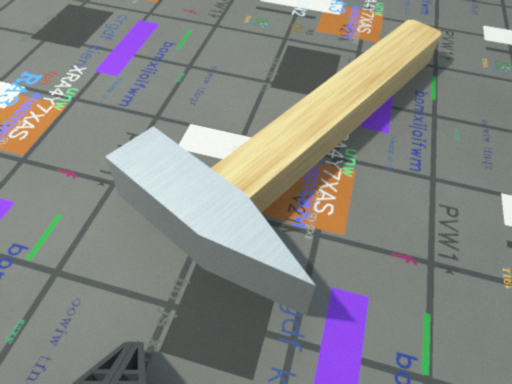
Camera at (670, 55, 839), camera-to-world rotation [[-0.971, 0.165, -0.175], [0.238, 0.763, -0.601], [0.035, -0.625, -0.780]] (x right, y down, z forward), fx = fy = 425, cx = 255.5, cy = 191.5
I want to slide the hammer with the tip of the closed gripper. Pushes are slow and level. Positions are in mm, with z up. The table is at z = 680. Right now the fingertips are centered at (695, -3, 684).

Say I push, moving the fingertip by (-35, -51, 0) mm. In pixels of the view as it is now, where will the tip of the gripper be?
(206, 218)

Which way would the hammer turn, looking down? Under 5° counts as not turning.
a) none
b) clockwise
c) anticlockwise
a

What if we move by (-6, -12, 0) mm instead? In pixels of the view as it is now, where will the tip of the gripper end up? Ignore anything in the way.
(148, 316)
